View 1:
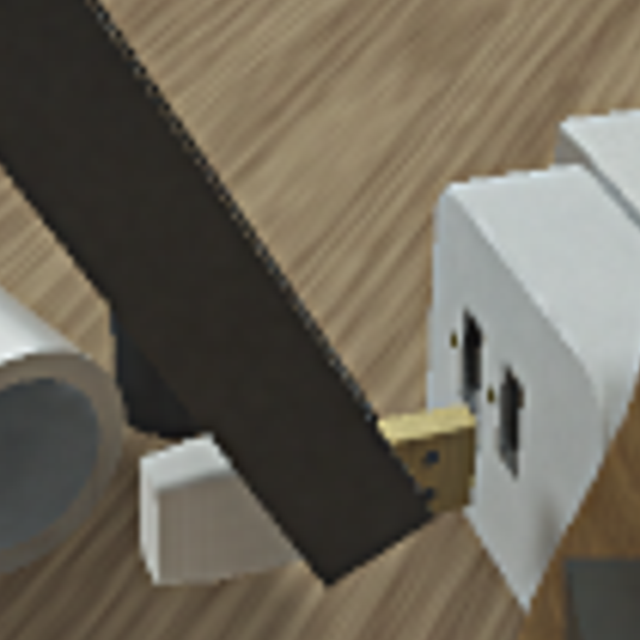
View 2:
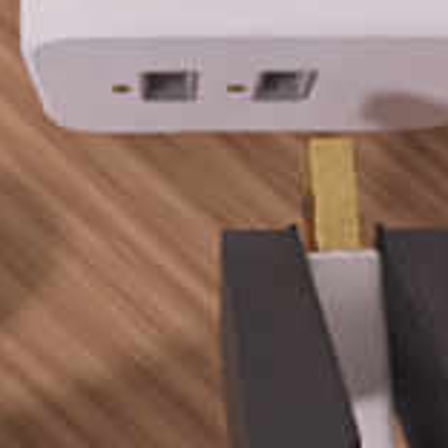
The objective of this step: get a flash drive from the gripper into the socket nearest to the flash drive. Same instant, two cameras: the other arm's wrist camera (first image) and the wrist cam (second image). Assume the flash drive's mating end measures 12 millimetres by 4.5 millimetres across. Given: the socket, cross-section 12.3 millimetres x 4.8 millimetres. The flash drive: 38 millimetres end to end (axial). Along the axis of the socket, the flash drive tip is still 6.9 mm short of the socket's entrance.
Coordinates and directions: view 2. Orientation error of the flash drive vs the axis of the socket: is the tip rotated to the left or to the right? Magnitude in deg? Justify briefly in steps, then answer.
Tip at [324, 149]
20 mm back along its center line: [339, 339]
If it were straight, that would be at [331, 339]
The difference has a component of 8.0 px to the right
At about 9.76 px/mm, that's 8.0 / 9.76 = 0.8 mm
Its tail end leans asin(0.8 / 20) = 2° that way, so its tip points to the left
Answer: 2 degrees left

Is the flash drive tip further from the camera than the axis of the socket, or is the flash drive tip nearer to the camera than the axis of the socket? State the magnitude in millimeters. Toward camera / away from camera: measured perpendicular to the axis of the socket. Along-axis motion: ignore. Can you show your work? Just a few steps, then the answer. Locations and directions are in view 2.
View 2: tip at [324, 149], socket at [283, 86]
View 1: tip at [468, 455], socket at [510, 420]
Let g be the gap along the axis, d the offset away from view 2's camera, and s the offset to the right in view 2
s ≈ 4.1 mm
In view 2 it looks 6.9 mm out along the axis: 0.97 g + 0.24 d = 6.9
In view 1 it looks 3.0 mm across the axis (down is positive): 0.84 d + 0.54 s = 3.0
Solving: g = 6.9 mm, d = 0.9 mm
Answer: 0.9 mm further

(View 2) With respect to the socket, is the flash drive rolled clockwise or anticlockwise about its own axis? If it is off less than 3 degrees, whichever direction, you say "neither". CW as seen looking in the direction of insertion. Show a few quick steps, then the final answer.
Across its tip, its midline runs from [303, 150] to [345, 148]
Matched to the socket, that would run from [303, 150] to [345, 148]
So it's rolled about 0°
Answer: neither

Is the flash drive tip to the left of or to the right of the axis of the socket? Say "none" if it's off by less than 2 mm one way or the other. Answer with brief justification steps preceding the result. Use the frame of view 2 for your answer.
Tip at [324, 149], socket at [283, 86]
Gap along the axis ≈ 6.9 mm
Pushed straight in, it lands at [322, 86]
Its miss has a component of 38.3 px to the right
Scale that way ≈ 9.26 px/mm
Offset = 38.3 / 9.26 = 4.1 mm
Answer: right
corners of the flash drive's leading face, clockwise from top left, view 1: [464, 402], [480, 424], [472, 507], [457, 484]
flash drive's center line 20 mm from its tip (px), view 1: [305, 489]
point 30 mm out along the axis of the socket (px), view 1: [265, 469]
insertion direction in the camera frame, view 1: [0.93, -0.17, 0.32]
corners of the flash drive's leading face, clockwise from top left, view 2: [309, 137], [353, 135], [338, 160], [297, 162]
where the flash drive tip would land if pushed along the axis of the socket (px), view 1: [524, 443]
